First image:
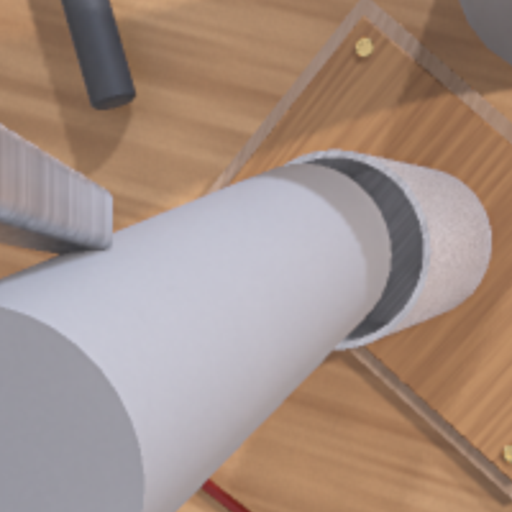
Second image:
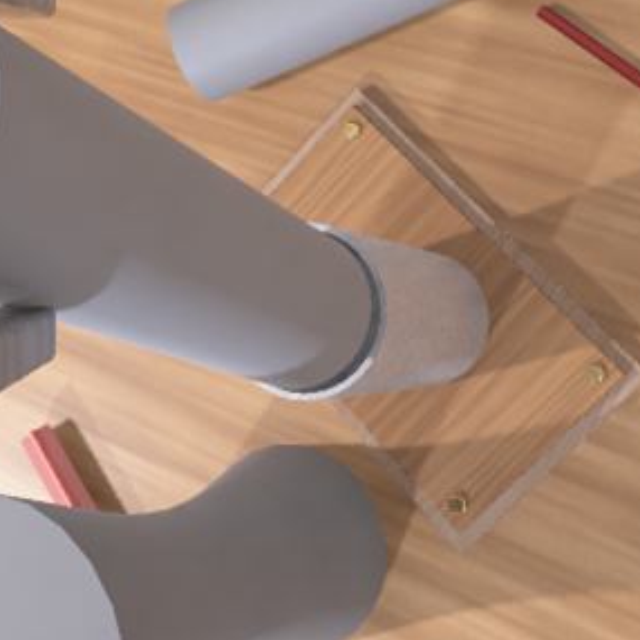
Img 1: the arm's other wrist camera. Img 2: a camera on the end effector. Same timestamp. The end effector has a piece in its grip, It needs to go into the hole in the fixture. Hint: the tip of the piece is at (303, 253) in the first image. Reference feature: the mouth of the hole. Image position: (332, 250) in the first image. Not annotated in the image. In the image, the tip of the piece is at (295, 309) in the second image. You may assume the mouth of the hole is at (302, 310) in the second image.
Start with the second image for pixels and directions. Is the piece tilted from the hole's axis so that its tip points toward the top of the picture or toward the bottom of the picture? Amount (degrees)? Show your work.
Tip at (295, 309)
50 mm back along its center line: (179, 255)
If it were straight, that would be at (176, 300)
The difference has a component of 44.7 px toward the top of the picture
At about 6.32 px/mm, that's 44.7 / 6.32 = 7.1 mm
Its back end leans asin(7.1 / 50) = 8° that way, so its tip points toward the bottom of the picture
Answer: Down, 8°
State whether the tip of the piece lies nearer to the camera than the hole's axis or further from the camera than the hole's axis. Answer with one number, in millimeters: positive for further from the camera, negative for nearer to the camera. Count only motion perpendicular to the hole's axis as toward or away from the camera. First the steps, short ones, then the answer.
The second image: tip at (295, 309), hole at (302, 310)
The first image: tip at (303, 253), hole at (332, 250)
Let g be the gap along the axis, d the offset away from the second image's camera, and s the offset downward in the second image
s ≈ -0.2 mm
In the second image it looks 1.3 mm out along the axis: 0.37 g + 0.93 d = 1.3
In the first image it looks 5.1 mm out along the axis: 0.24 g - 0.97 d - 0.06 s = 5.1
Solving: g = 10.3 mm, d = -2.7 mm
Answer: -2.7
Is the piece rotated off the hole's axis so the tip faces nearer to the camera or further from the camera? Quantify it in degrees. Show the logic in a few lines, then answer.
Tip at (295, 309)
50 mm back along its center line: (179, 255)
If it were straight, that would be at (176, 300)
The difference has a component of 2.2 px further from the camera
At about 5.54 px/mm, that's 2.2 / 5.54 = 0.4 mm
Its back end leans asin(0.4 / 50) = 0° that way
Answer: 0°
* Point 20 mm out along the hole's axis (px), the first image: (304, 253)
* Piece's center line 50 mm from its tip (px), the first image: (217, 311)
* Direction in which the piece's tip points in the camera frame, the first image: [0.25, -0.28, 0.93]
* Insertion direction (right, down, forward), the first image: [0.26, -0.14, 0.96]
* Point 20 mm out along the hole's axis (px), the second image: (262, 307)
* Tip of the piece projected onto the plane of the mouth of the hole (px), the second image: (314, 310)
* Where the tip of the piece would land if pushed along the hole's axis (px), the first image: (318, 251)
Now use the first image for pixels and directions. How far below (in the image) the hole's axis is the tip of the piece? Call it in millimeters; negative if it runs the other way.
0.2
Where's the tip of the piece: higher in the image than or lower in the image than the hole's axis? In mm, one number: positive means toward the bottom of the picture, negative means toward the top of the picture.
0.2
